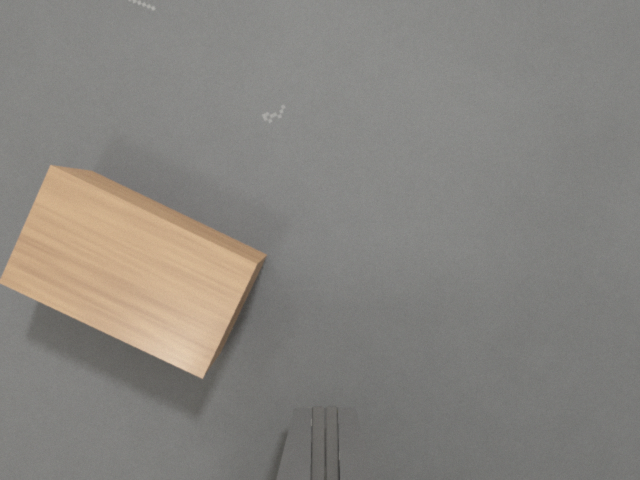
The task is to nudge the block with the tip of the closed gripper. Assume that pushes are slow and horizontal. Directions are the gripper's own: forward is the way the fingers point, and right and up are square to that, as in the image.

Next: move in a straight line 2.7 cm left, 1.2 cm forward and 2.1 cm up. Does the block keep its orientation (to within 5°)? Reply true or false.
true

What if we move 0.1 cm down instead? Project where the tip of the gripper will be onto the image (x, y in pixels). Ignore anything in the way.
(324, 420)

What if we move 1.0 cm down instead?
(325, 447)
